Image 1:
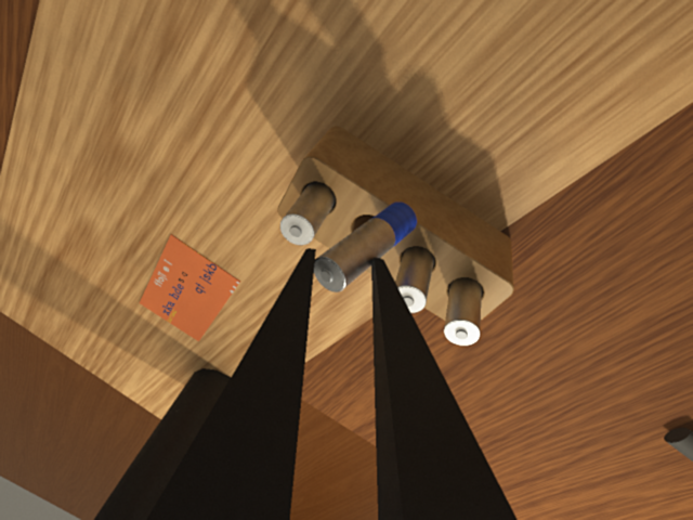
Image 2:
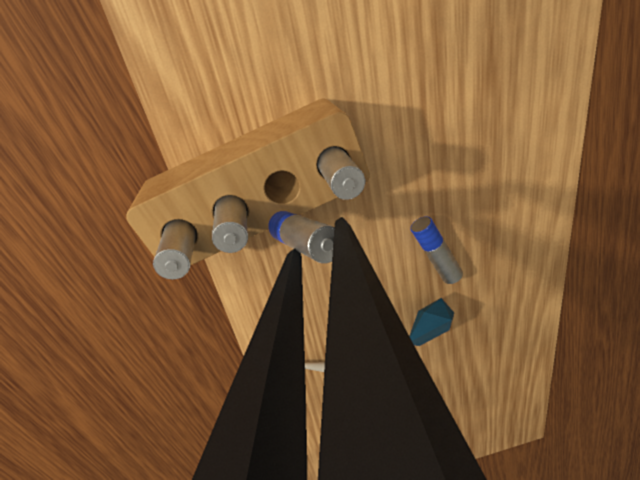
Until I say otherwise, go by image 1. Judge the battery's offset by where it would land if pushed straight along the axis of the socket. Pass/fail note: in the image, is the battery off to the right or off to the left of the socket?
Off to the right
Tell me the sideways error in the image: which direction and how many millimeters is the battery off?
Right, 11.4 mm
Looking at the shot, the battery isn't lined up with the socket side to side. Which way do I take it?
Left
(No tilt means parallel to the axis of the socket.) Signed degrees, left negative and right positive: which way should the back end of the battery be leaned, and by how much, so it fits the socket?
+20°
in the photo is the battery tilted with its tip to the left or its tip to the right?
right
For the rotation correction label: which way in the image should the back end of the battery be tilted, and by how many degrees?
Right, 20°
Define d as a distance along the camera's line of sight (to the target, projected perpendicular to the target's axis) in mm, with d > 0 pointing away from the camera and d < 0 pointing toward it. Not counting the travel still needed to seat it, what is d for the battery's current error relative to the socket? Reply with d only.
-14.2
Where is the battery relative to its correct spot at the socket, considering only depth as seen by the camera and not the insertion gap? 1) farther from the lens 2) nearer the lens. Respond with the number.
2
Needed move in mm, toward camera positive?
-14.2 mm
